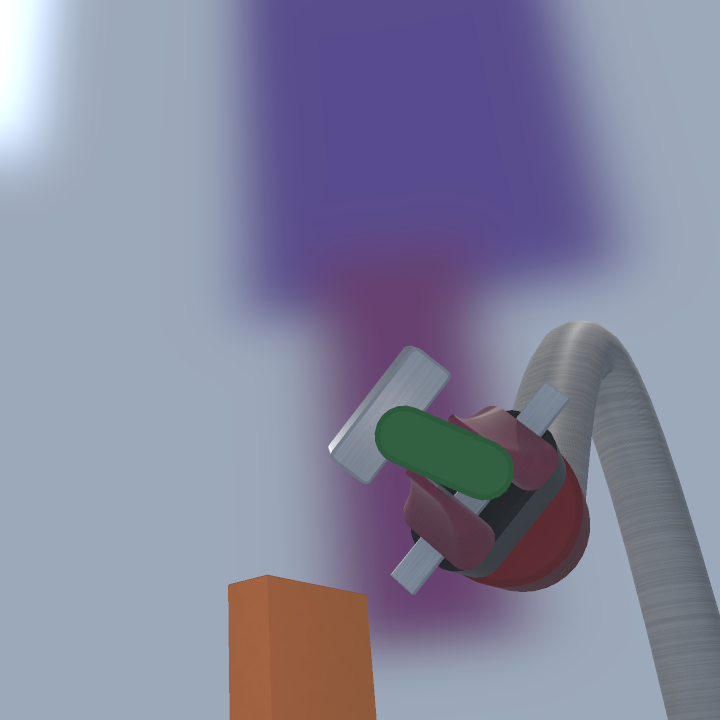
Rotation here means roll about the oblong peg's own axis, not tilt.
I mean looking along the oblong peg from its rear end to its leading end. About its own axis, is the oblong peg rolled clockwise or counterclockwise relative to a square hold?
Clockwise
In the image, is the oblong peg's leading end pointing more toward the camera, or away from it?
Toward
